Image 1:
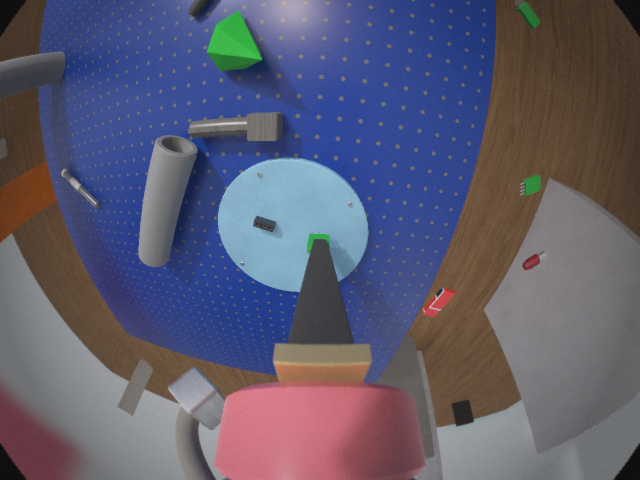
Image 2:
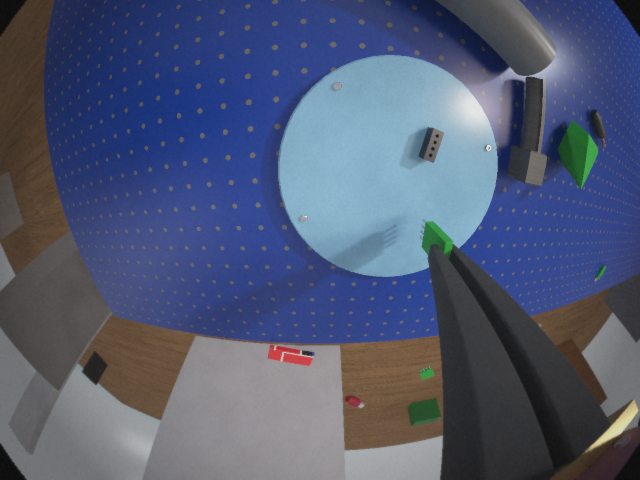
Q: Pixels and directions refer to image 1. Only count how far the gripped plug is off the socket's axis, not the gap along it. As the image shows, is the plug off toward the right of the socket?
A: Yes
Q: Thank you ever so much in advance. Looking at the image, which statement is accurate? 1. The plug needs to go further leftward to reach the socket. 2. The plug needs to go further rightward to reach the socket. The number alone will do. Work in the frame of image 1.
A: 1
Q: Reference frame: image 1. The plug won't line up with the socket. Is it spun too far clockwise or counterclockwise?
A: It's spun 17.6° too far counterclockwise.
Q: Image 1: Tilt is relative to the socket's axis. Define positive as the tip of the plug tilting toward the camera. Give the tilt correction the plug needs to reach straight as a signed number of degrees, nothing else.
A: 4.8
